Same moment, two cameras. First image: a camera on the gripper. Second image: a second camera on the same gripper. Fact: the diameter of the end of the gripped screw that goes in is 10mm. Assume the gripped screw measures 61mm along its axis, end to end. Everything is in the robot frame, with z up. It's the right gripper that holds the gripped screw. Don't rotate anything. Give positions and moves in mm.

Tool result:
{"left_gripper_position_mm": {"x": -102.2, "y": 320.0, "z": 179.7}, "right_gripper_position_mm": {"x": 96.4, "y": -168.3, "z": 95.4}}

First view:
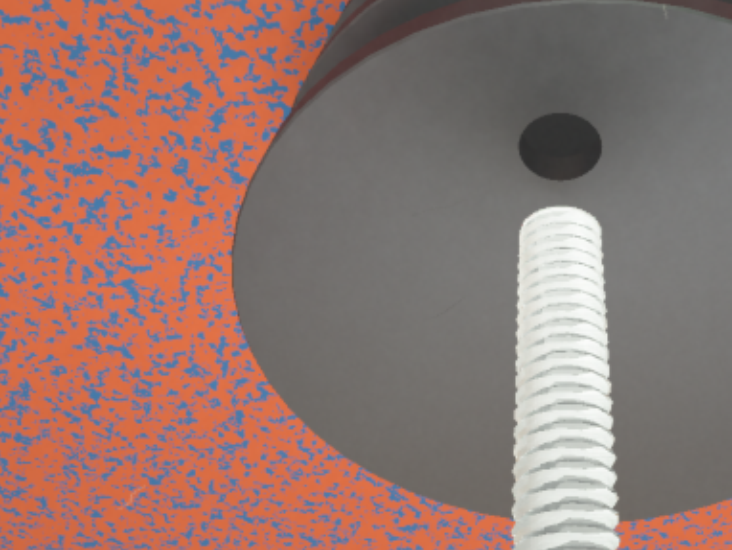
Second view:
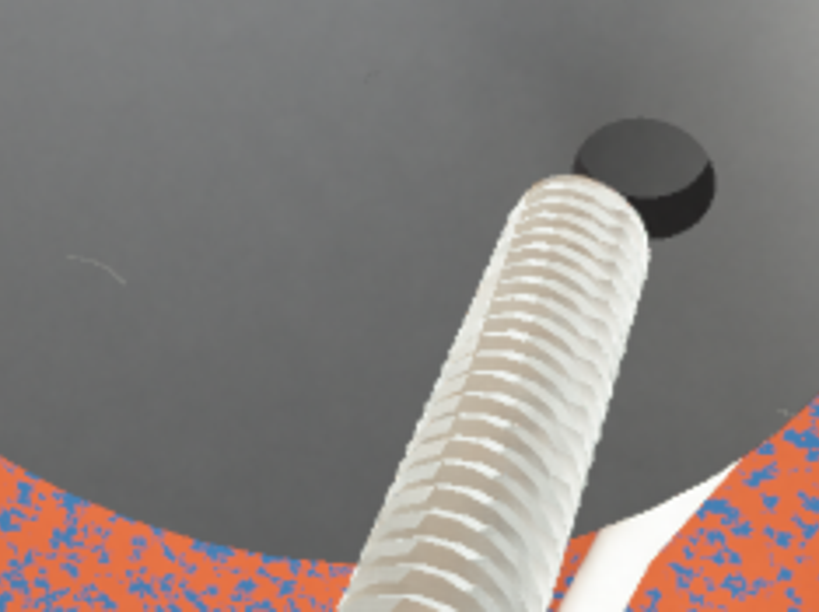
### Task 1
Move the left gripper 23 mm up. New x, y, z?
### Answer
{"x": -102.2, "y": 320.0, "z": 202.7}
